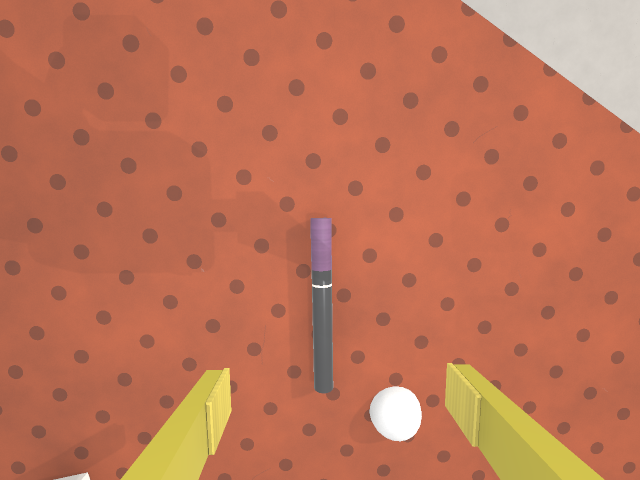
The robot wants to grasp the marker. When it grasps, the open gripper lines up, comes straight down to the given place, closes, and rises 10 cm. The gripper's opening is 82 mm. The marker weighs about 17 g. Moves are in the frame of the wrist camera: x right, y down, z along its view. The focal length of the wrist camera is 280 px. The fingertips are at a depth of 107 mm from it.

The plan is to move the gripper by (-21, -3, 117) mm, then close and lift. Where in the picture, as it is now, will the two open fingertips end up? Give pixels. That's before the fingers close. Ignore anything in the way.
(250, 306) and (353, 305)

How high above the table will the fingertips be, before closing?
8 mm

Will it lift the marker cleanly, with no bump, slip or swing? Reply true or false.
true
